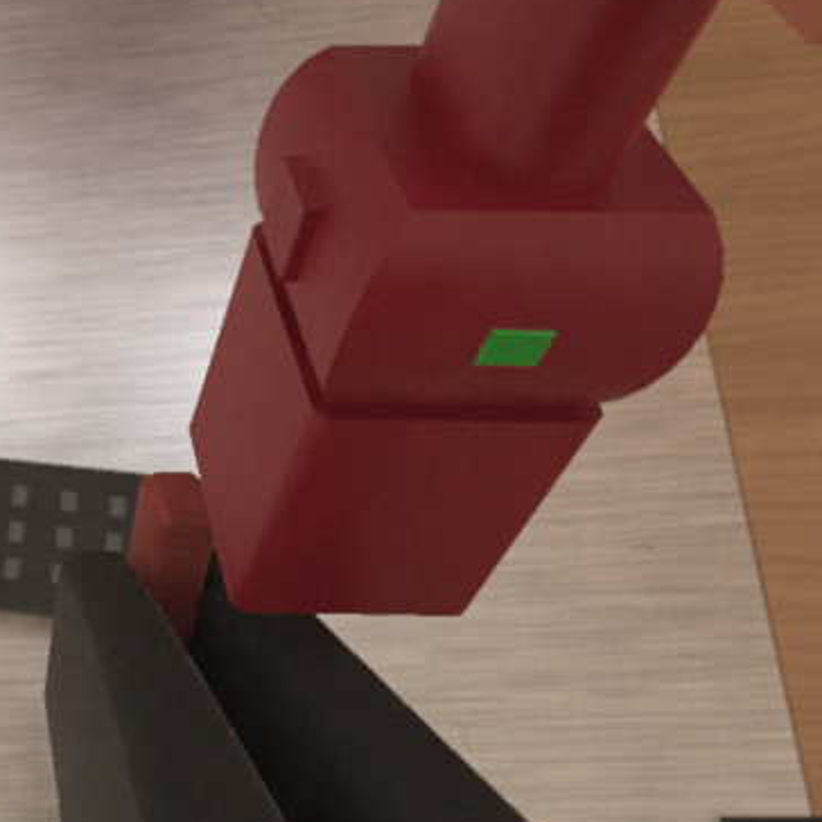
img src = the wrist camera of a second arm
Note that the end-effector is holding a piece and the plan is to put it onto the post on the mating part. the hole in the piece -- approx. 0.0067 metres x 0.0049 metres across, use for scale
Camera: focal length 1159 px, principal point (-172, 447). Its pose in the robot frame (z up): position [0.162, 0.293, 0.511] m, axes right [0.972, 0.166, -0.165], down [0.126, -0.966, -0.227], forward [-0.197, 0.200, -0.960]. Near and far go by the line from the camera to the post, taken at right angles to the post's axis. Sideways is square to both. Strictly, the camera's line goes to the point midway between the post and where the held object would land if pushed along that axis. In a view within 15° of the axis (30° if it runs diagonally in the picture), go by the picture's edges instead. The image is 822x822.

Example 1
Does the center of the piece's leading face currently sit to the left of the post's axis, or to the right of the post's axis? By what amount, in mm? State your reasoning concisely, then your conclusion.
Leading end at (317, 513), post at (181, 490)
Gap along the axis ≈ 3.2 mm
Pushed straight on, it lands at (306, 549)
Its miss has a component of 135.9 px right
Scale that way ≈ 14.65 px/mm
Offset = 135.9 / 14.65 = 9.3 mm
So: right, 9.3 mm
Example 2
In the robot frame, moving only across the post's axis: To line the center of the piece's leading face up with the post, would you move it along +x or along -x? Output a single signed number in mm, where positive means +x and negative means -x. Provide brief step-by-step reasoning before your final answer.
Move right ≈ -9.3 mm, along [0.98, -0.13, 0.12]
Move to the far side ≈ 3.5 mm, along [0.18, 0.72, -0.67]
x: -9.3 × 0.98 + 3.5 × 0.18 = -8.5 mm
So: -8.5
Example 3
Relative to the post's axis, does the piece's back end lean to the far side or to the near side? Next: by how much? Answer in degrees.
near side, 13 degrees
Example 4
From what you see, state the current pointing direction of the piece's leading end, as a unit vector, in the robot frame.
[-0.05, -0.49, -0.87]
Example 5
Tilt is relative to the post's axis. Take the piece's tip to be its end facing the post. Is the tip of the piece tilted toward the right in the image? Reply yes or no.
no
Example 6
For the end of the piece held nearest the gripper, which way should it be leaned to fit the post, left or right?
left
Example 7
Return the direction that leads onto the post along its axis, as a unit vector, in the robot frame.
[0.00, -0.68, -0.73]
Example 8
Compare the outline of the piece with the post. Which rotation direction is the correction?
Counterclockwise
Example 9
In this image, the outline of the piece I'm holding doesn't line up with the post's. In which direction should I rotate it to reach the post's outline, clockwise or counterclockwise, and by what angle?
Counterclockwise, 3°.
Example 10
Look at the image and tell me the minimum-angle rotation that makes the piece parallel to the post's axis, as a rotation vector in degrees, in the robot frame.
[-13, -2, 2]
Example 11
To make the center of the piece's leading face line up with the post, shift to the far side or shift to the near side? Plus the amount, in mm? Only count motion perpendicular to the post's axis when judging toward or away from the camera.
far side, 3.5 mm
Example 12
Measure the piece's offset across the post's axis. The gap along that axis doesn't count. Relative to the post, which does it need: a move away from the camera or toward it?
away
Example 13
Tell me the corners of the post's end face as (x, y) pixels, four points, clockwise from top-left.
(152, 471), (192, 471), (211, 510), (168, 510)
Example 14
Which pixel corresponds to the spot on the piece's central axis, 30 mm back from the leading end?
(499, 134)
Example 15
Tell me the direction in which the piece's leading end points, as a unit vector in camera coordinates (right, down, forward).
[0.02, 0.67, 0.75]
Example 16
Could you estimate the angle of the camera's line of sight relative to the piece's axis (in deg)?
43 degrees
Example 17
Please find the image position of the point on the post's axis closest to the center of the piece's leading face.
(188, 456)
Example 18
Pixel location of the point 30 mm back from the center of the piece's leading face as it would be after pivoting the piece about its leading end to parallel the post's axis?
(445, 73)
